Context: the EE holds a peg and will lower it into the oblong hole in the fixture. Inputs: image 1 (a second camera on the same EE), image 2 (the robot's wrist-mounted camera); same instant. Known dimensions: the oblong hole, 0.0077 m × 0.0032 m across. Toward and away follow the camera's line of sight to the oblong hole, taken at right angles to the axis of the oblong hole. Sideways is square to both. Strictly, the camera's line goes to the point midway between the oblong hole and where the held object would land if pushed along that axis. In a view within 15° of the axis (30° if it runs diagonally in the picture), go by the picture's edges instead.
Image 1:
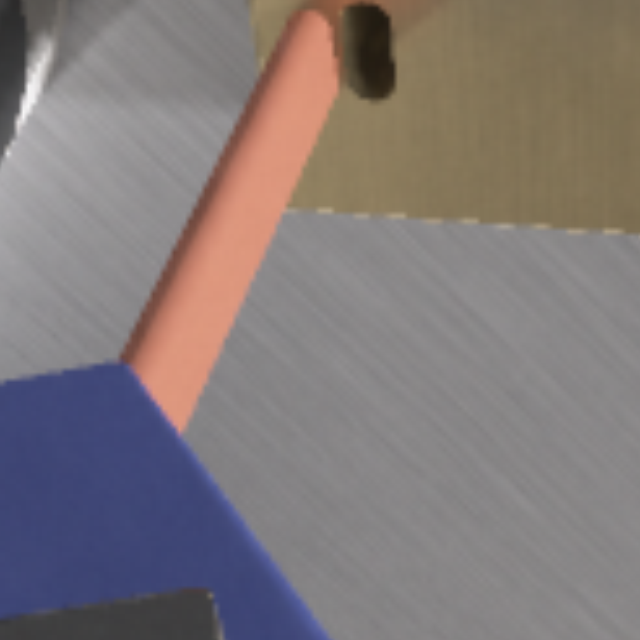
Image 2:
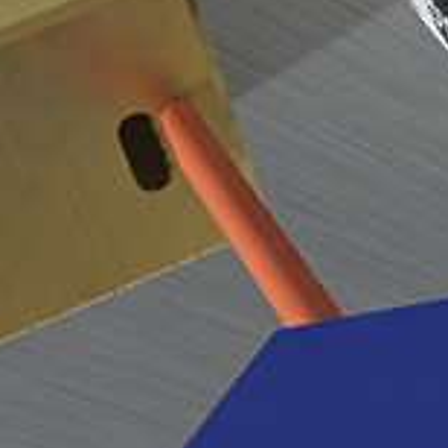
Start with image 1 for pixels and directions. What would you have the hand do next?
Tilt the peg's rear end 2° right and 2° toward the camera, pivoting on its tip. Shift the peg 3 mm right and 1 mm toward the camera. Then push it straight in.
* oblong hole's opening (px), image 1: [368, 52]
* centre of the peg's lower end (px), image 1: [314, 53]
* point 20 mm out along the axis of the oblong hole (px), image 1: [287, 261]
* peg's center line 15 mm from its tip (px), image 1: [240, 208]
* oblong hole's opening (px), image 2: [146, 152]
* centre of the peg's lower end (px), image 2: [186, 136]
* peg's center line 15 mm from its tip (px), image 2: [254, 235]
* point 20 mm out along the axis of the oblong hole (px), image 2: [223, 301]
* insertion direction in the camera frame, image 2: [-0.36, -0.57, 0.74]
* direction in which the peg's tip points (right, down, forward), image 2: [-0.40, -0.54, 0.75]
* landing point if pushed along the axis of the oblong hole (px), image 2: [185, 135]
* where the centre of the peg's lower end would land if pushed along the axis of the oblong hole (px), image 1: [315, 51]
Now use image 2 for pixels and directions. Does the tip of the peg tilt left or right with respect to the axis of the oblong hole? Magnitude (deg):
3° left
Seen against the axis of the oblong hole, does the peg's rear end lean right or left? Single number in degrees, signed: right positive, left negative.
3
